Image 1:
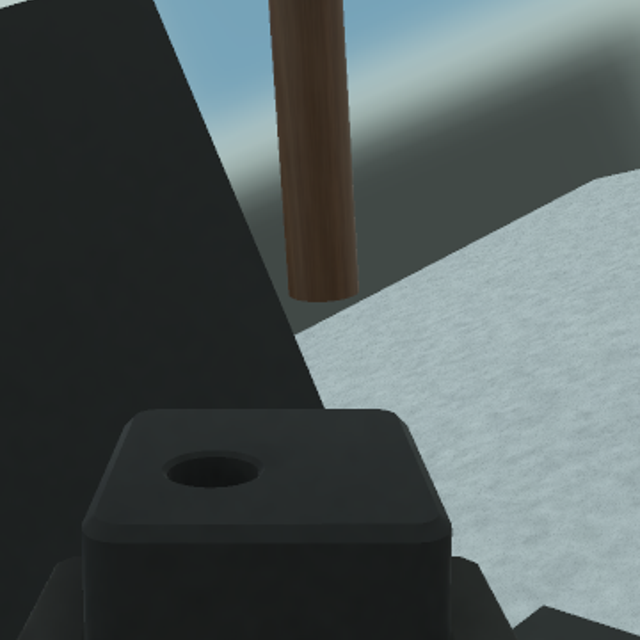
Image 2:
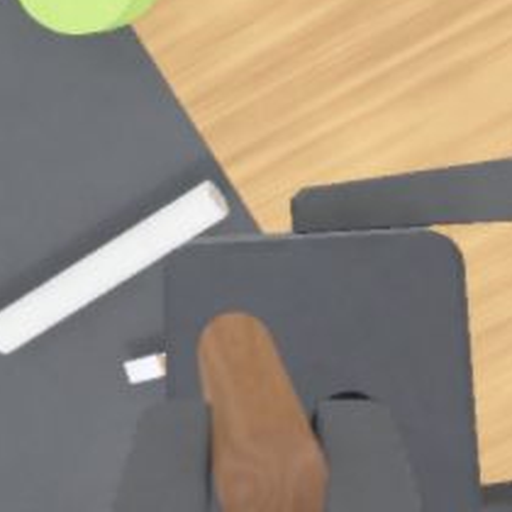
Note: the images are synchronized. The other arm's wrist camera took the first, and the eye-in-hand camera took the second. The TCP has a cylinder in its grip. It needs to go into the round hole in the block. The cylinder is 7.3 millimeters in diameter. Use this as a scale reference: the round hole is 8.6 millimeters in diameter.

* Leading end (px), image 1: (323, 292)
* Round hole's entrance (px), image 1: (213, 468)
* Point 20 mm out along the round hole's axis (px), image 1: (210, 257)
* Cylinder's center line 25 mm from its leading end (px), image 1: (308, 46)
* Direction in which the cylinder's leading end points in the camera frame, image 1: [0.07, 0.98, 0.19]
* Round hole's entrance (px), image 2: (350, 434)
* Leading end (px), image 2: (235, 351)
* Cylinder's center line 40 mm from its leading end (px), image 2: (269, 471)
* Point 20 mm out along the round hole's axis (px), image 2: (363, 477)
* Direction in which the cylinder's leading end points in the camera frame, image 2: [-0.08, 0.10, 0.99]
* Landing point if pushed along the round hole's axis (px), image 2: (238, 332)
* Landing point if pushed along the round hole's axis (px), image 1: (323, 428)
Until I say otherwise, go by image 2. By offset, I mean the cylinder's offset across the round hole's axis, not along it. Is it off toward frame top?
Yes
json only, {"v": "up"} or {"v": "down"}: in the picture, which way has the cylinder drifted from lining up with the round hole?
{"v": "up"}
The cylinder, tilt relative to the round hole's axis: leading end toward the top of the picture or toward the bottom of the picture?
Up
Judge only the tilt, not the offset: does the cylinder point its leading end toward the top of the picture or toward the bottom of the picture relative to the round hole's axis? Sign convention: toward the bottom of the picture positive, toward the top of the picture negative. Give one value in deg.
-3.7
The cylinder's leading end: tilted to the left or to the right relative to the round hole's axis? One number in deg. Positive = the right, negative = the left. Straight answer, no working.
-4.5
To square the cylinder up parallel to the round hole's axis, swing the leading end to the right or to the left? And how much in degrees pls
Right, 4.5°
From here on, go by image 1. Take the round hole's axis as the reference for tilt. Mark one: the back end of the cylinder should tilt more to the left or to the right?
right
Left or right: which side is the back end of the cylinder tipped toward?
Left
